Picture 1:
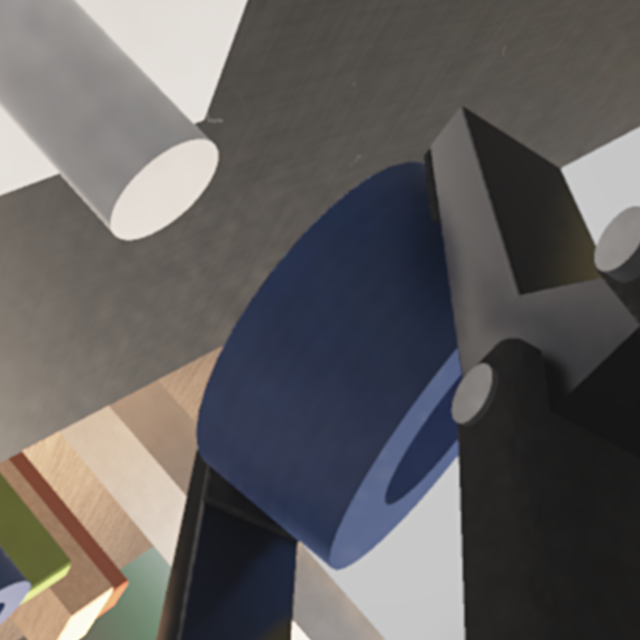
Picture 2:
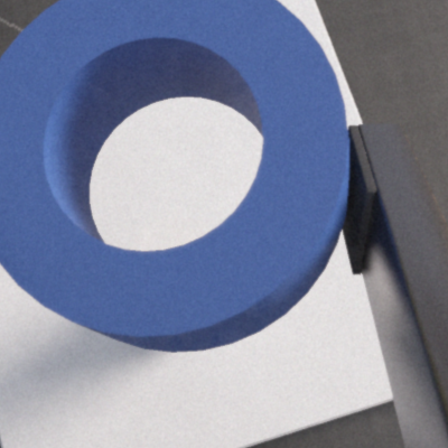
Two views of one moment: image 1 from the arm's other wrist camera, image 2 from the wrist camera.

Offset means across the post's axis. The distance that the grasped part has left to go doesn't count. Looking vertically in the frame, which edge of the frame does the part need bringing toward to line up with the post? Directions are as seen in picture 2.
The bottom edge

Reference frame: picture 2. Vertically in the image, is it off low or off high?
High

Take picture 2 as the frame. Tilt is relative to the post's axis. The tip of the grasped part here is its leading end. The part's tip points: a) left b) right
b

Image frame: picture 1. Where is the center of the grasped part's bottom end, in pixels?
(324, 319)

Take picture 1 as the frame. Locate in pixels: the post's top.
(165, 190)

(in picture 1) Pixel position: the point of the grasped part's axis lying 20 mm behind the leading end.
(447, 410)

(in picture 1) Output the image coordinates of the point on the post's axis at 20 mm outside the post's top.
(267, 300)

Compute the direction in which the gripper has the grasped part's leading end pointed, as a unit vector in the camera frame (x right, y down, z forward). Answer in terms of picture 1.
[-0.77, -0.57, 0.30]

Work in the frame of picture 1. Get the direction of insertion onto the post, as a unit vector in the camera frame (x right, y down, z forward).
[-0.67, -0.71, 0.20]

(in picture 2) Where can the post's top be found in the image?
(177, 266)

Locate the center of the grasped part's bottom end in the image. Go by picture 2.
(181, 186)

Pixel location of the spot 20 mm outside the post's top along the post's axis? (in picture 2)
(179, 241)

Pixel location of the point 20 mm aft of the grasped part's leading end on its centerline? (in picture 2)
(152, 143)

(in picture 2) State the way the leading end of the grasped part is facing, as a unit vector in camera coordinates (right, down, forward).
[0.19, 0.28, 0.94]

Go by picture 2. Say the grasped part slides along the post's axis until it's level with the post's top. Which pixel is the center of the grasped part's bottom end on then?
(179, 225)

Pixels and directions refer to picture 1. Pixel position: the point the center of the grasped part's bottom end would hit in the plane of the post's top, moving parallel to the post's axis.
(199, 186)

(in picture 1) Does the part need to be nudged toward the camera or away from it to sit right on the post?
Toward it

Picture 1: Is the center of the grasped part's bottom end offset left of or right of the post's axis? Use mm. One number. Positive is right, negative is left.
4

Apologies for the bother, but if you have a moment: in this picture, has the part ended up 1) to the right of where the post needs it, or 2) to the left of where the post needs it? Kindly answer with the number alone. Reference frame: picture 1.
1
